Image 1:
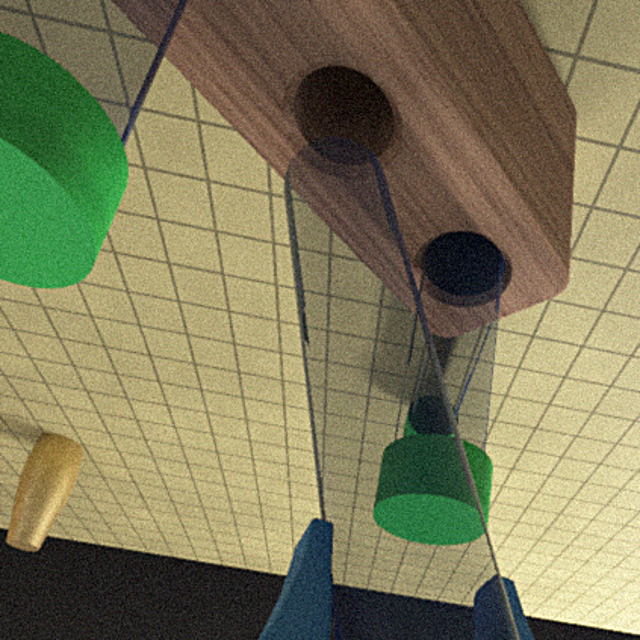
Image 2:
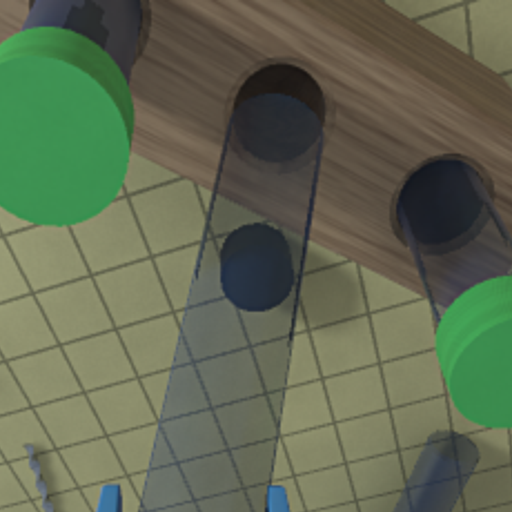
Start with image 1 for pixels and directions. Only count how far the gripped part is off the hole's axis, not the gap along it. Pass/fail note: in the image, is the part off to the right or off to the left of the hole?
Off to the right
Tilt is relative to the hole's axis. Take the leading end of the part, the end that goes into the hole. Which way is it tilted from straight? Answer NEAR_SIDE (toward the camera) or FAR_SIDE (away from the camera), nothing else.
FAR_SIDE
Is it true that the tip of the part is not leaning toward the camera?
Yes
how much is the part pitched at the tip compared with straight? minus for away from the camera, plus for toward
-16.8°
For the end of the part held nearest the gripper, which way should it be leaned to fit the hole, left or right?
left
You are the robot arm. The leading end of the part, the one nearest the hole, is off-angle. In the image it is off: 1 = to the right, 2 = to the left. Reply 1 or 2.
2
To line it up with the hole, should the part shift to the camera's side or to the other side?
the camera's side
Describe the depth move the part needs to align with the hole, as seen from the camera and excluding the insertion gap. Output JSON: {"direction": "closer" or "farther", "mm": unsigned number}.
{"direction": "closer", "mm": 2}
